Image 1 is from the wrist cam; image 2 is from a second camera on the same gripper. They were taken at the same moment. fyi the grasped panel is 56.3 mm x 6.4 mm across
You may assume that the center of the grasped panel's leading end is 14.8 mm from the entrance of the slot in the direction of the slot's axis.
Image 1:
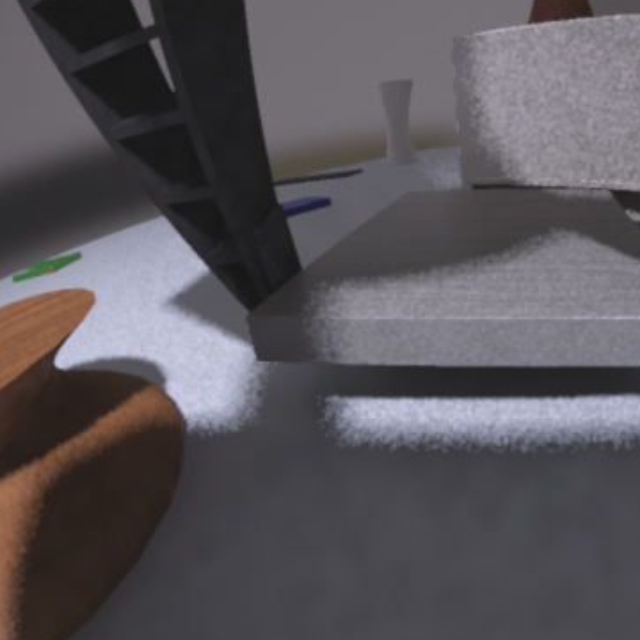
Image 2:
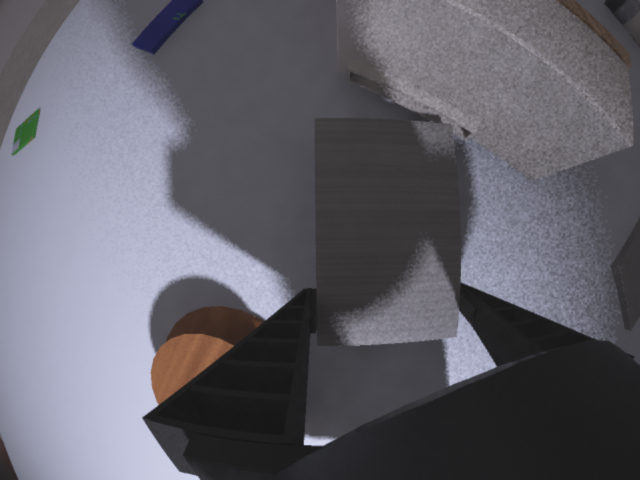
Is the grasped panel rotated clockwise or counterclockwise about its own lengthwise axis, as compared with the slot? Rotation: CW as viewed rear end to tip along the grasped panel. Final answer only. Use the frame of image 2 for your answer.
Clockwise

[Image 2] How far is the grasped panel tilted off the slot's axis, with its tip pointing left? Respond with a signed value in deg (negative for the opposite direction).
28

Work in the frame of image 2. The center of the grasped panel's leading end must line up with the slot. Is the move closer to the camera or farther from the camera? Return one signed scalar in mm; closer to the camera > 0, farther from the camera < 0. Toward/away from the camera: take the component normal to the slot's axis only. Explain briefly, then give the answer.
Image 2: tip at (385, 121), slot at (410, 103)
Image 1: tip at (506, 200), slot at (550, 197)
Let g be the gap along the axis, d the offset away from image 2's camera, and s the offset to the right in image 2
s ≈ -6.0 mm
In image 2 it looks 11.6 mm out along the axis: 0.84 g + 0.54 d + 0.02 s = 11.6
In image 1 it looks -3.6 mm across the axis (down is positive): 0.93 d + 0.37 s = -3.6
Solving: g = 14.9 mm, d = -1.5 mm
Final answer: -1.5

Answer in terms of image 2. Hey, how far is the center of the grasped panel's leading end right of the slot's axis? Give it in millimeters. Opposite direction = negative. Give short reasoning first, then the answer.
Tip at (385, 121), slot at (410, 103)
Gap along the axis ≈ 14.8 mm
Pushed straight in, it lands at (398, 95)
Its miss has a component of 14.4 px left
Scale that way ≈ 2.38 px/mm
Offset = 14.4 / 2.38 = 6.1 mm
Final answer: -6.1

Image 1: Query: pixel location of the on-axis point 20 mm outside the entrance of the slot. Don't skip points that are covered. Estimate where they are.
(516, 210)

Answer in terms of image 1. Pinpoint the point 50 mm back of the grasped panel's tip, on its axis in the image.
(490, 250)

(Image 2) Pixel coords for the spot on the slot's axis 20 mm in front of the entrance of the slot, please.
(392, 140)

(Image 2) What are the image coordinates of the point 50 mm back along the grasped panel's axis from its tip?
(390, 247)

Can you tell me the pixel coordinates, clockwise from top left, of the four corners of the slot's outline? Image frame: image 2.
(350, 71), (471, 132), (465, 138), (349, 80)

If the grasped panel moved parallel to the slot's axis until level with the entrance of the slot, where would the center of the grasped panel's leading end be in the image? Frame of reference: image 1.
(532, 191)

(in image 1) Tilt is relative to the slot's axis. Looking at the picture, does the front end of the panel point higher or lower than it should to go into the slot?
higher
